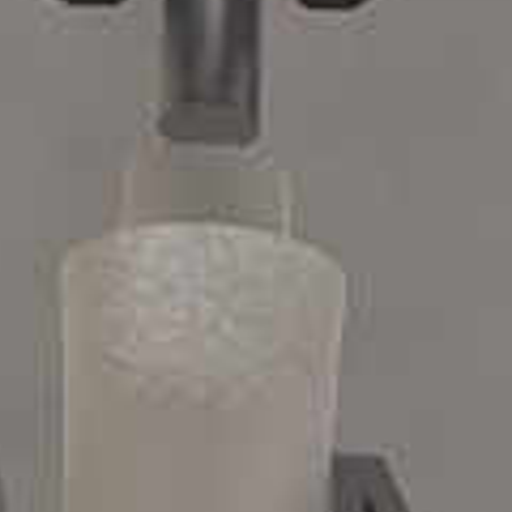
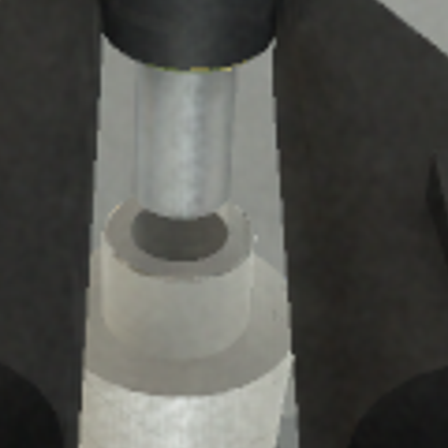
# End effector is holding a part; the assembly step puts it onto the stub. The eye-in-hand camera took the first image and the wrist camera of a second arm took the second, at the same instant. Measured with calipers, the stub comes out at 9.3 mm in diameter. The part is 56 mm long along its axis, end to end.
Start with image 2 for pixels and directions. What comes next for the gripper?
It's lined up and straight, so guide it straight on.
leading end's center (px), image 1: (207, 179)
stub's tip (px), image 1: (209, 128)
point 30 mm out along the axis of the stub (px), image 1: (199, 447)
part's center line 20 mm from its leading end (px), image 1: (200, 391)
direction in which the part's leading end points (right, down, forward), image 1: [0.01, -0.97, 0.26]
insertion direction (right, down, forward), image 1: [0.01, -0.97, 0.26]
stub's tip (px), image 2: (181, 189)
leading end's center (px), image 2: (179, 230)
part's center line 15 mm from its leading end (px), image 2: (173, 347)
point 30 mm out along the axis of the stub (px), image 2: (171, 419)
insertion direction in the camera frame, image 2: [0.03, -0.86, -0.50]
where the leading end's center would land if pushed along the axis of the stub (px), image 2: (181, 189)
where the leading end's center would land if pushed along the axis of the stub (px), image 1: (209, 128)
